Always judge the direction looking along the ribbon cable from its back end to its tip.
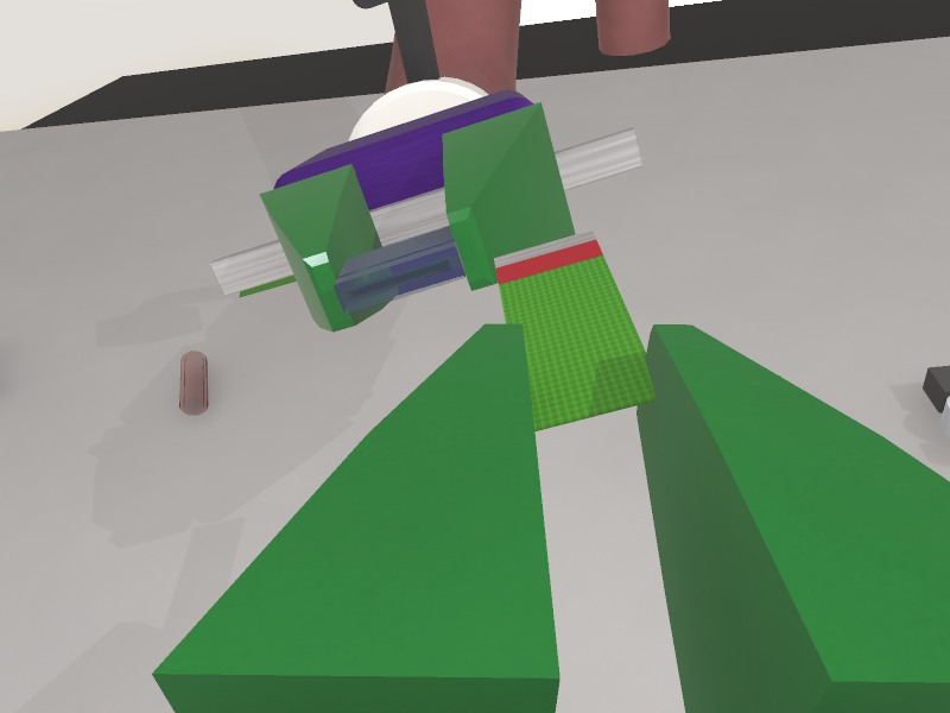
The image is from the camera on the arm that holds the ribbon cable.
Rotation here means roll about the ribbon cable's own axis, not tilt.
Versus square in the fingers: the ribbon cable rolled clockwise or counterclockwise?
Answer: Counterclockwise
